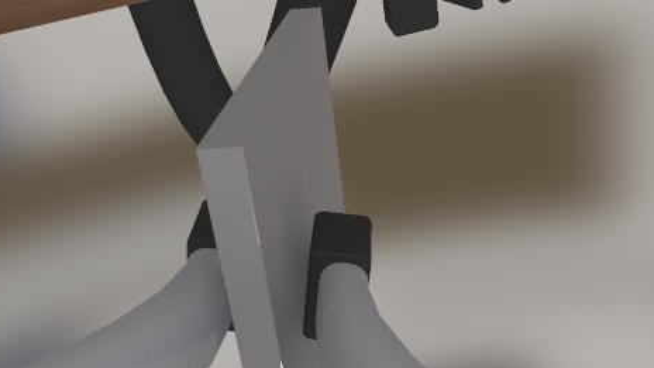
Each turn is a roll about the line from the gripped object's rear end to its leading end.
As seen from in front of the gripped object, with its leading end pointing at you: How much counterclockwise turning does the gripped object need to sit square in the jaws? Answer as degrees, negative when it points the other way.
12
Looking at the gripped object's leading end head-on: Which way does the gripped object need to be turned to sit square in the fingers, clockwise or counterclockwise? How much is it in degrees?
counterclockwise, 12°
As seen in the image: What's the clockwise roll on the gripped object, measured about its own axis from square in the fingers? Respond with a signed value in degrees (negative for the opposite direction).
-12
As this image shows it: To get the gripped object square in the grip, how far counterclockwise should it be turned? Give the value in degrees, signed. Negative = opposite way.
-12
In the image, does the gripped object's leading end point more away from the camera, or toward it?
away
